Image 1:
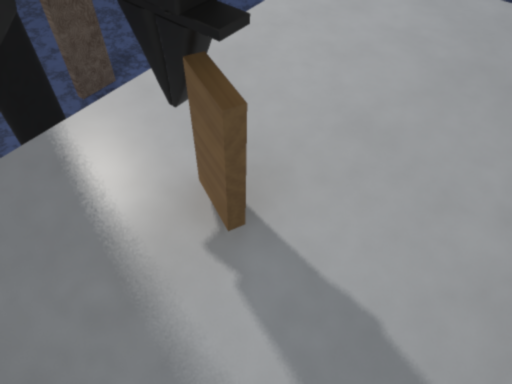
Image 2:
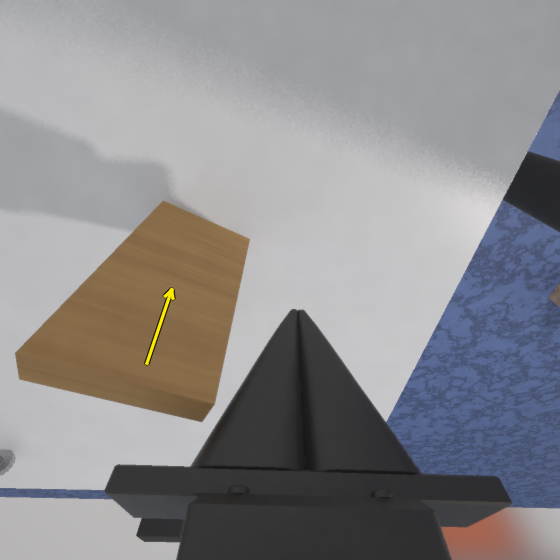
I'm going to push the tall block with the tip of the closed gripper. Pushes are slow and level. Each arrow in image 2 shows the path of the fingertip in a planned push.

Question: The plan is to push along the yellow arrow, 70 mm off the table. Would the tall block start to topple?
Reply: Yes.
